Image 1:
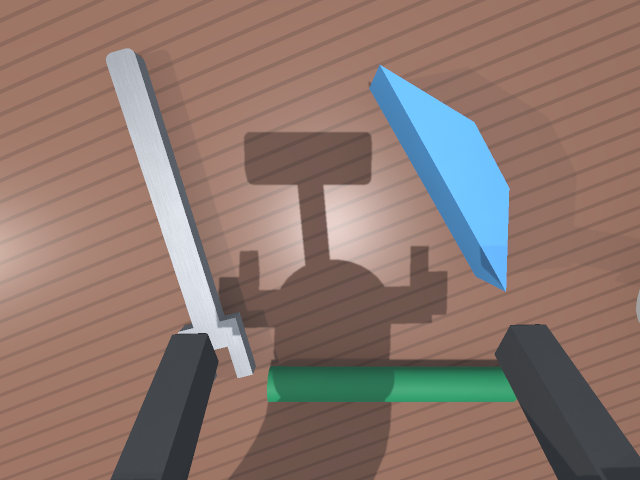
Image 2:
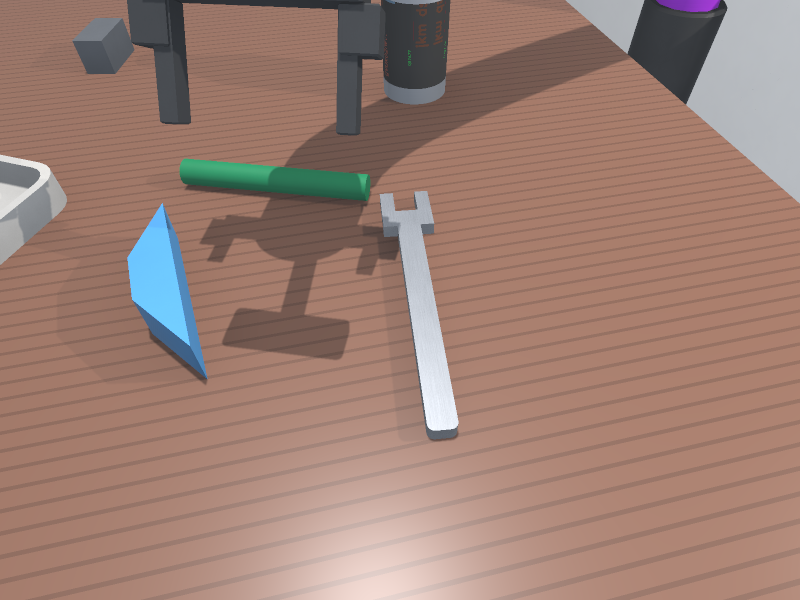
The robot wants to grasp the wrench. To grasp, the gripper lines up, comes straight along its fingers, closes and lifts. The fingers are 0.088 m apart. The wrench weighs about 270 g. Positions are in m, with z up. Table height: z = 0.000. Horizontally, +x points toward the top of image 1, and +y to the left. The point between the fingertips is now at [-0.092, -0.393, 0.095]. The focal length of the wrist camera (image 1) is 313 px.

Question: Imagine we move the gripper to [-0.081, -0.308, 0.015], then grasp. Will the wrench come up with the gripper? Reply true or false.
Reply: false
